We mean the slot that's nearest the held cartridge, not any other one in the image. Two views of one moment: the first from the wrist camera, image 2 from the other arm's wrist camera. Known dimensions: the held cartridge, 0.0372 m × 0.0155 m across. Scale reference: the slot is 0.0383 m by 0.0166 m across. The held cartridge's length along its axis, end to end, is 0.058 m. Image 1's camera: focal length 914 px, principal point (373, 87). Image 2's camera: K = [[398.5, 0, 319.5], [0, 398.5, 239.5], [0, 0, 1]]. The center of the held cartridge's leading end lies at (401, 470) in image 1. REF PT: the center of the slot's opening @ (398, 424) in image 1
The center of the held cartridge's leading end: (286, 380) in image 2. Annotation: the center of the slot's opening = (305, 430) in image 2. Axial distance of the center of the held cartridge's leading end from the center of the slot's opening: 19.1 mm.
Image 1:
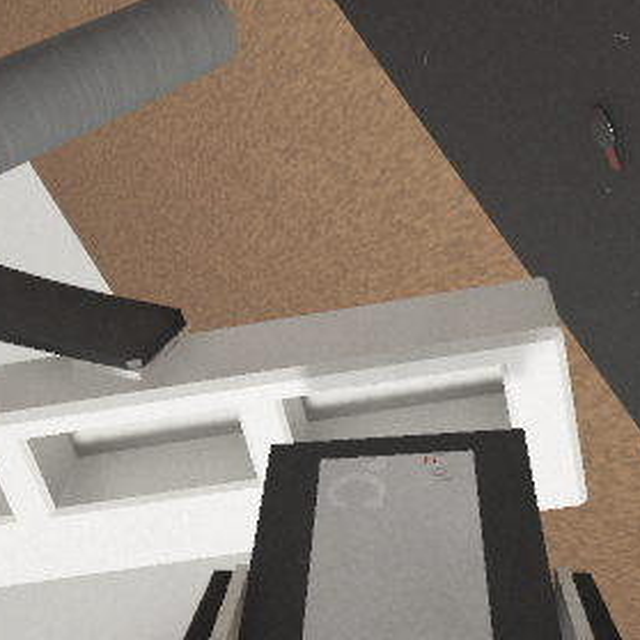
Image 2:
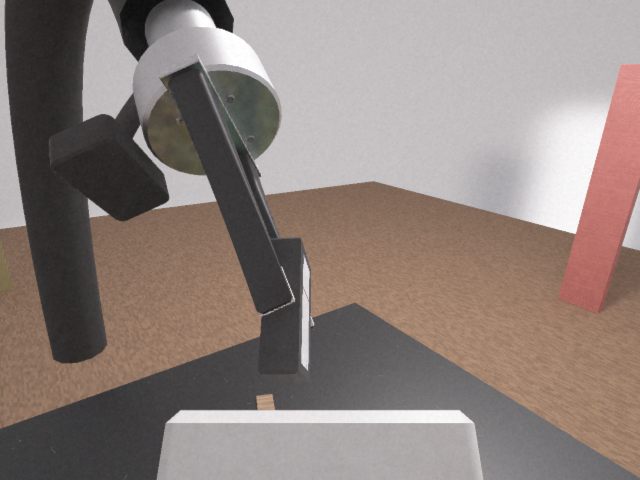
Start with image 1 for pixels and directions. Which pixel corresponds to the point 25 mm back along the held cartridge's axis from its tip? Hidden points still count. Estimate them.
(402, 622)

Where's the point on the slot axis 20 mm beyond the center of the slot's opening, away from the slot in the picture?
(400, 517)

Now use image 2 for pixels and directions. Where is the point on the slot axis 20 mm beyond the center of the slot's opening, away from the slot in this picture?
(306, 377)

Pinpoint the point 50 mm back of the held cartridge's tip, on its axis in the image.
(290, 268)

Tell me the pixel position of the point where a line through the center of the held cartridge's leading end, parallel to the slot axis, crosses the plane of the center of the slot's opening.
(284, 430)

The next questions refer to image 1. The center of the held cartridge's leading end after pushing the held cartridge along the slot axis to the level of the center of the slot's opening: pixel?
(399, 384)

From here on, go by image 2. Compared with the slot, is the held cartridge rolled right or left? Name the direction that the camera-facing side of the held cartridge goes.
Left

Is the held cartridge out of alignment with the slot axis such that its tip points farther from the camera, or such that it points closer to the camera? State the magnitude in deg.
Farther, 1°

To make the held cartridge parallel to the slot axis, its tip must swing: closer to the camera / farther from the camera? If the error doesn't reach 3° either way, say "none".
none

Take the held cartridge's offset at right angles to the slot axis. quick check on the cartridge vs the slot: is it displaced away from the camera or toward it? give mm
away from the camera, 2.1 mm

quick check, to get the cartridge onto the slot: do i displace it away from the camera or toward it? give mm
toward the camera, 2.1 mm

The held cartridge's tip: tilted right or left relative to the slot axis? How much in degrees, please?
0°

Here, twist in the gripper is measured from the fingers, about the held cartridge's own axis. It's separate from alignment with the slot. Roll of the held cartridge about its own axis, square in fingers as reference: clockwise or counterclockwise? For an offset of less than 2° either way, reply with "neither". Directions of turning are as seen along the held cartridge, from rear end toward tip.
Counterclockwise

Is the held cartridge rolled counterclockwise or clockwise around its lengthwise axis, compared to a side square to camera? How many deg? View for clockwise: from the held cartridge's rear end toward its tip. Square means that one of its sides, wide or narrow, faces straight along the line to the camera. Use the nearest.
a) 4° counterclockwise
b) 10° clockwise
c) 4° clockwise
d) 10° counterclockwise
b
